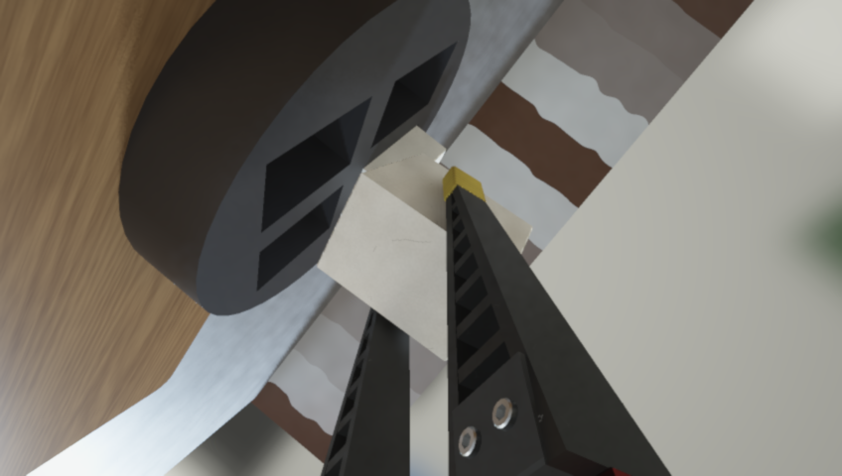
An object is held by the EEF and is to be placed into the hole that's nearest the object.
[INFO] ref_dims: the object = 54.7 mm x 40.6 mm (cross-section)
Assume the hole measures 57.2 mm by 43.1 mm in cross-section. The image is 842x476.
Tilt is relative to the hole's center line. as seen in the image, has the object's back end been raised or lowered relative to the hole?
it's been raised.
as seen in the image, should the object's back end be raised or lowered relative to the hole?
it should be lowered.
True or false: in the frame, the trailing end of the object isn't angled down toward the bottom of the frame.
True
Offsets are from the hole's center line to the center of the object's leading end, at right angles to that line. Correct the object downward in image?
Yes
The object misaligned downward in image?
No
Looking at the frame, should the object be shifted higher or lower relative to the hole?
Lower
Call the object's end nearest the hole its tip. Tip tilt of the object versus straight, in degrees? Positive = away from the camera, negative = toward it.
+4.5°
